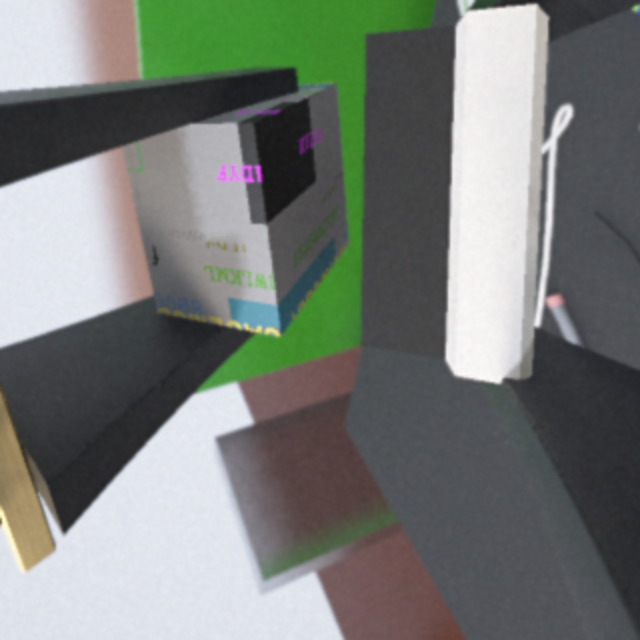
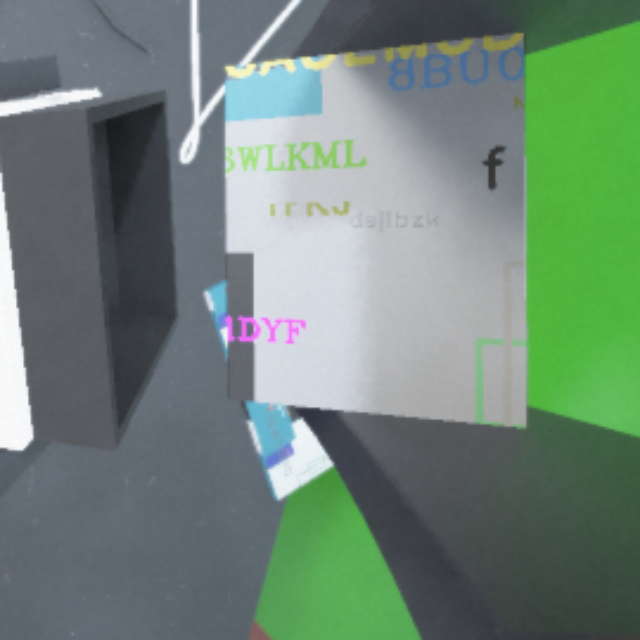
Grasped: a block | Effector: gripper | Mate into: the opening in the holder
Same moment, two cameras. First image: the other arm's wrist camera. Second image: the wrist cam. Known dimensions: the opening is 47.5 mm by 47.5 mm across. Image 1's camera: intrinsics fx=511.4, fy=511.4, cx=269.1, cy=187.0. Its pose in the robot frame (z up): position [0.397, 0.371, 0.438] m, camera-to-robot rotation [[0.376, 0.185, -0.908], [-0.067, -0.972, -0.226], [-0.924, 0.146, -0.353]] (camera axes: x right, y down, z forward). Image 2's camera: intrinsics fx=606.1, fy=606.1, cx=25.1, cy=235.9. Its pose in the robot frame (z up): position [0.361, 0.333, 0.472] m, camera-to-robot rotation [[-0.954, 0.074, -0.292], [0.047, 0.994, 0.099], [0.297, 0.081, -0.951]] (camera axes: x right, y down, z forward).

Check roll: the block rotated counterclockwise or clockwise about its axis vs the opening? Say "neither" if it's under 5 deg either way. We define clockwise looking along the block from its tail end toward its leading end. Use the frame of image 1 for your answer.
Clockwise
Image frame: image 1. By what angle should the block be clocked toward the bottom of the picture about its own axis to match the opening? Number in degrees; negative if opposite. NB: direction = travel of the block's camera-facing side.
-15
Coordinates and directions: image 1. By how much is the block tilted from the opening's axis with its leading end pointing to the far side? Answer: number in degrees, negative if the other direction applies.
-1
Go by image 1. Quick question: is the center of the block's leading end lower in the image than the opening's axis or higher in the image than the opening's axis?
Lower
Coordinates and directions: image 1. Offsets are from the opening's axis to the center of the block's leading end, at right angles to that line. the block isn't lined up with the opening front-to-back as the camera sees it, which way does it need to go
back, away from the camera
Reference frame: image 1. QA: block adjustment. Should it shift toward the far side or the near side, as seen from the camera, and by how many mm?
Far side, 5.4 mm
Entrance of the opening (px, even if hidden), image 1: (396, 182)
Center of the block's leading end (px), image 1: (311, 196)
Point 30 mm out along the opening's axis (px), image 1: (268, 178)
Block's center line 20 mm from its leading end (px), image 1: (232, 192)
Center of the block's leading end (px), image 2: (239, 233)
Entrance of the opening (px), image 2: (144, 243)
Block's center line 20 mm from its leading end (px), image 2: (383, 231)
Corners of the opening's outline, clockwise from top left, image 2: (92, 123), (164, 100), (176, 316), (118, 430)
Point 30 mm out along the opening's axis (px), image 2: (330, 243)
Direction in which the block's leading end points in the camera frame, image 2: [-0.92, 0.01, 0.40]
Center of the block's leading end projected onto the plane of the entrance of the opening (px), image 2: (135, 233)
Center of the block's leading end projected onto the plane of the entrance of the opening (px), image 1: (389, 200)
